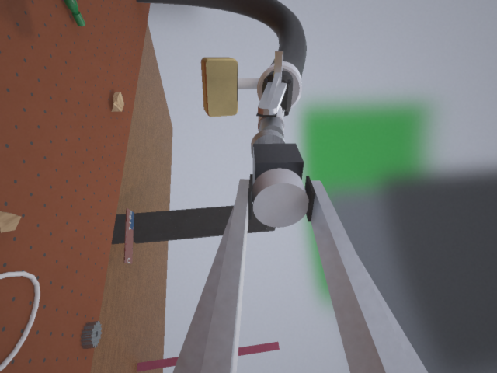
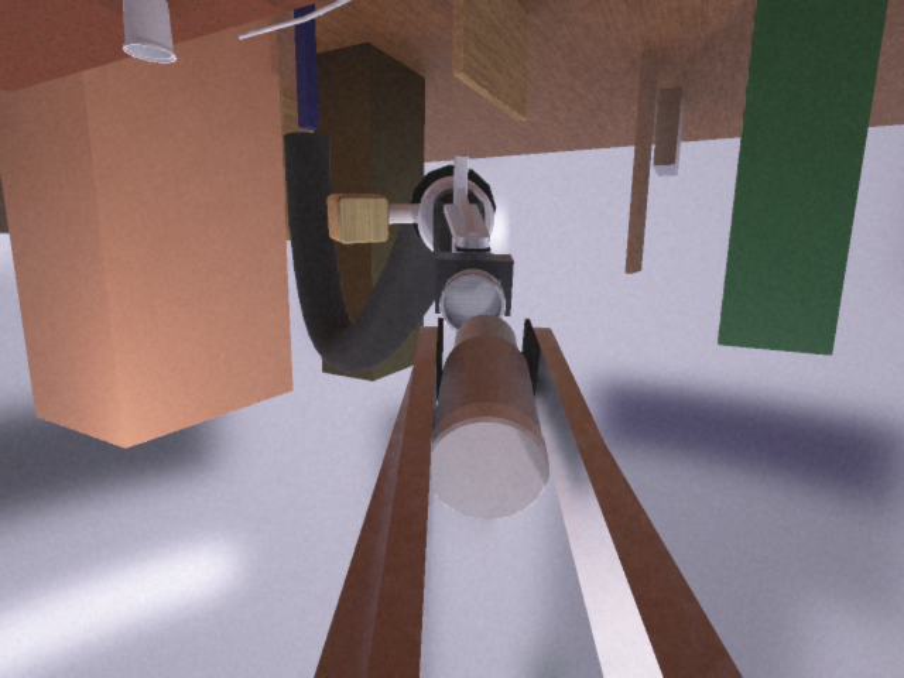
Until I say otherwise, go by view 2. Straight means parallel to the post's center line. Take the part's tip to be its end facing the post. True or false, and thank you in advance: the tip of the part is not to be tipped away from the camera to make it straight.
False
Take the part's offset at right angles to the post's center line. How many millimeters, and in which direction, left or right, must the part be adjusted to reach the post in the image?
4 mm, right
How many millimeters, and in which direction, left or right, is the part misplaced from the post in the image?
4 mm, left
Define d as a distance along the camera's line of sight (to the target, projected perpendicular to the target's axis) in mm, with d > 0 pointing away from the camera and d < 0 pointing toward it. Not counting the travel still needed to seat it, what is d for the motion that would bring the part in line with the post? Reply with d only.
3
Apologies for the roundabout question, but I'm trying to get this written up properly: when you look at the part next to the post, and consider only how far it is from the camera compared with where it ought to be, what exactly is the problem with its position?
It's too close to the camera
